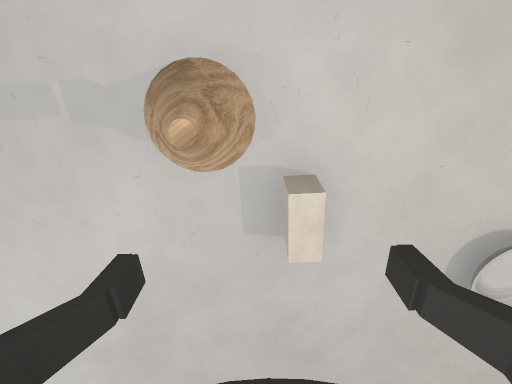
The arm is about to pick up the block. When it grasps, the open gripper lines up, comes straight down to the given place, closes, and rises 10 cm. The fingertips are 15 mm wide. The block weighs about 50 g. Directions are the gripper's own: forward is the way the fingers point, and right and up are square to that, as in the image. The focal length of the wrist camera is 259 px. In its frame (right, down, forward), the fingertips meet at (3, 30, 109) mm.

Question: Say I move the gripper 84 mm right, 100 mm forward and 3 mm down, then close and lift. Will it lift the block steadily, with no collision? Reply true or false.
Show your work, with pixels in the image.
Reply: Open fingertips: (302, 180) and (437, 175)
Their height above the table: 12 mm
Way in: a finger hits the block at (307, 193).
Answer: false
